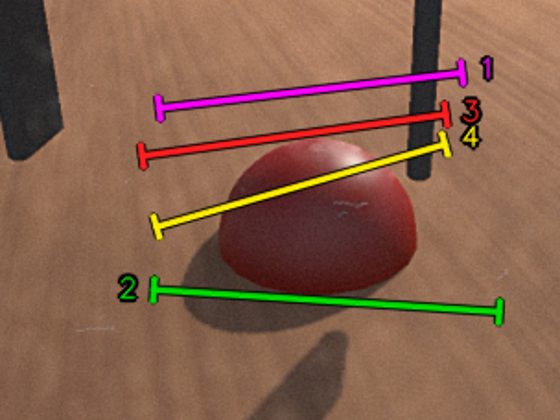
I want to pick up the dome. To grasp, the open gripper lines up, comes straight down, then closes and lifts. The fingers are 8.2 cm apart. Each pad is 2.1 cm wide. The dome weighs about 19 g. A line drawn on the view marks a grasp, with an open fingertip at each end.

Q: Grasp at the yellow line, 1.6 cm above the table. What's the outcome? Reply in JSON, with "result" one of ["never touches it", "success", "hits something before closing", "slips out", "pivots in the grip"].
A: {"result": "slips out"}
